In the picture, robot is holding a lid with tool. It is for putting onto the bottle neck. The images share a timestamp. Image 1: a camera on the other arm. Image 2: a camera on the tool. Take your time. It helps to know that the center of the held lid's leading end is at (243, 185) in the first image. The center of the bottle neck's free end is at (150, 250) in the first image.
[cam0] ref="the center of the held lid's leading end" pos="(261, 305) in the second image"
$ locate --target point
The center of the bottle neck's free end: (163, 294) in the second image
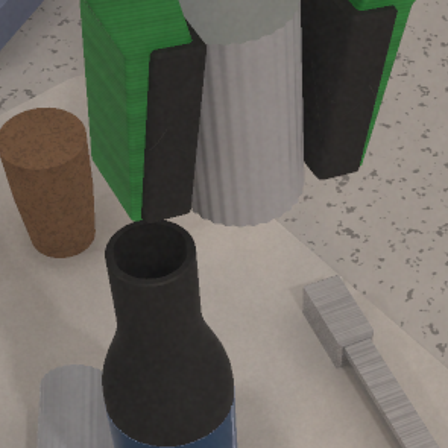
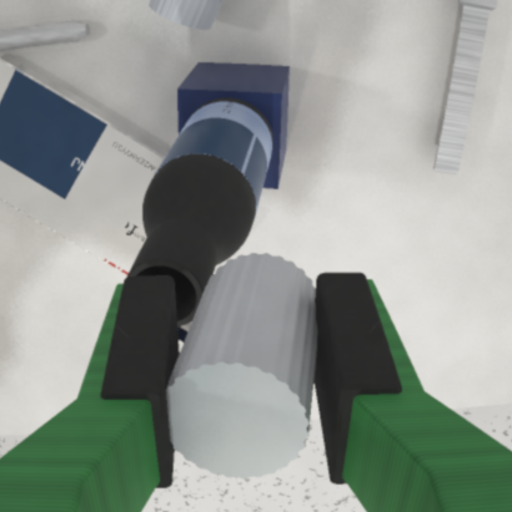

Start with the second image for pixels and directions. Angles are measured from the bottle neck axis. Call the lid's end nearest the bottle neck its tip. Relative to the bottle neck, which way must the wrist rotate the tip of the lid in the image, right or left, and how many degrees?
Left, 2 degrees
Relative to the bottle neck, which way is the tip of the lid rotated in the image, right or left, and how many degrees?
Right, 2 degrees
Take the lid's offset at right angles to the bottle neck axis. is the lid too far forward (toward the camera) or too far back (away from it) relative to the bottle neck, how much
too far forward, 6.7 mm
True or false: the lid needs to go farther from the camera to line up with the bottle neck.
True
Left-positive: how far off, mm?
-16.8 mm
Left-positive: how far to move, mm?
16.8 mm
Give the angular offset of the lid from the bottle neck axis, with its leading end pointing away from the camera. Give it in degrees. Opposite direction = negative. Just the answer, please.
3
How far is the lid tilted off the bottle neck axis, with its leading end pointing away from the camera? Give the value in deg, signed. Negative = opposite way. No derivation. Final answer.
3
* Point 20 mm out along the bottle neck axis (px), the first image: (136, 151)
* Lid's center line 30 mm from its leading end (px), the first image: (229, 10)
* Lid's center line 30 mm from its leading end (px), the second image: (234, 418)
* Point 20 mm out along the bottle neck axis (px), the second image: (135, 364)
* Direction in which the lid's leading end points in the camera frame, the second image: [0.17, -0.55, 0.82]
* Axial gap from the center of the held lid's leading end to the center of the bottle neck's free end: 4.2 mm
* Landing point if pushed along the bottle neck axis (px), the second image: (264, 292)
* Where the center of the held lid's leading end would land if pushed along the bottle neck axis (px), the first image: (243, 204)
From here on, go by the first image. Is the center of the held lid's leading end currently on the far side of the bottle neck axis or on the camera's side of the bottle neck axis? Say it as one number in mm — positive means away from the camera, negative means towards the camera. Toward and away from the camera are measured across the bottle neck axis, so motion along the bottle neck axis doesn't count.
8.7
